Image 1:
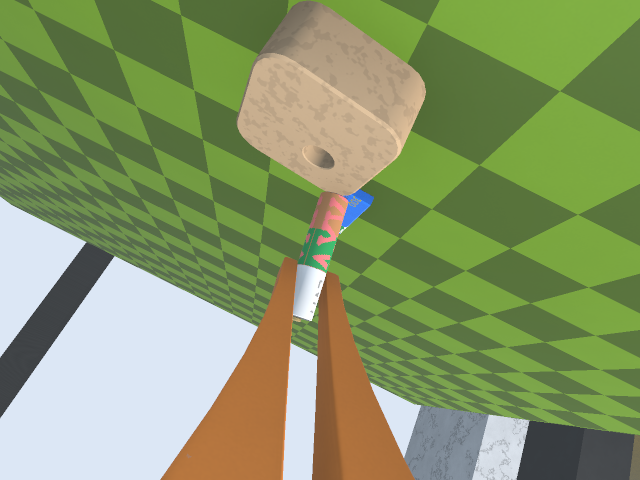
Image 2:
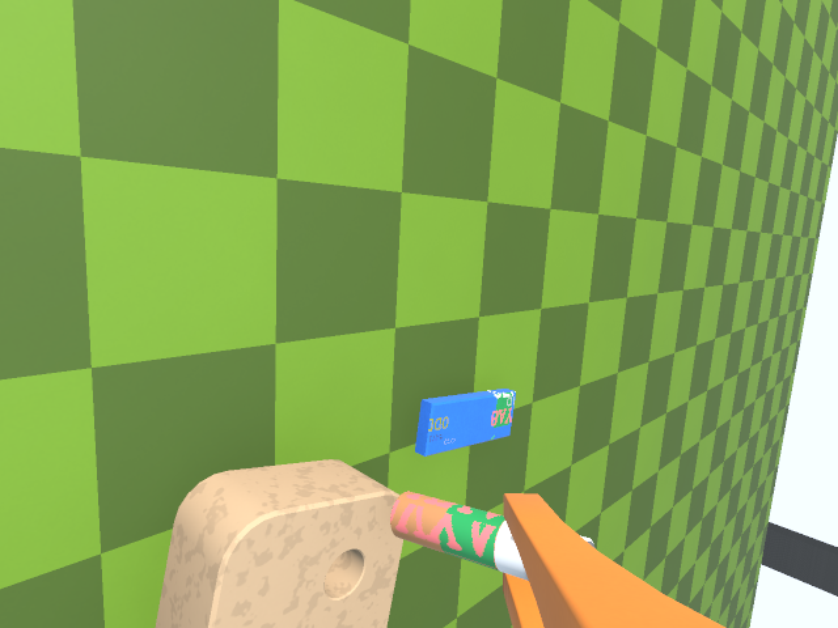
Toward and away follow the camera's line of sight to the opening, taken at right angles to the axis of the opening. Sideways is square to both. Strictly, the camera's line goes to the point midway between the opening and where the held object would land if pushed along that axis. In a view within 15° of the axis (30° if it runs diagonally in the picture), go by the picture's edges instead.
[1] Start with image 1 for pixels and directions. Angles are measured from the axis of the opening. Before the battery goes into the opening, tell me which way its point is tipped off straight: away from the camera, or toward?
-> Toward
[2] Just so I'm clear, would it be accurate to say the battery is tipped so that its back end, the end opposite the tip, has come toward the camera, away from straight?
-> No
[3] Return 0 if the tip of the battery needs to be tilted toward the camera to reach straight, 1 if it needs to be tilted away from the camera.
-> 1
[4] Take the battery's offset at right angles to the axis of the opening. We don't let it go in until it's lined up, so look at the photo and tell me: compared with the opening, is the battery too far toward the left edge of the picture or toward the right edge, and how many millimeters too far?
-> Toward the right edge, 11.2 mm
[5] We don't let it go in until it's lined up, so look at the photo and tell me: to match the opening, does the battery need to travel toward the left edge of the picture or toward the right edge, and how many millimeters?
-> Toward the left edge, 11.2 mm
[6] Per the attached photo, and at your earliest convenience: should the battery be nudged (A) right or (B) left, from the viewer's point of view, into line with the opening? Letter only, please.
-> B
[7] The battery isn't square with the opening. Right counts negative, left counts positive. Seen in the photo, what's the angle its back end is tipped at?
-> -9°
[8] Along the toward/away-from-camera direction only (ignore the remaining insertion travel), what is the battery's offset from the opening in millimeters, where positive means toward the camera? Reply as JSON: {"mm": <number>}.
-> {"mm": -14.0}
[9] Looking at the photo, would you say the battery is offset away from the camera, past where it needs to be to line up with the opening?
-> Yes
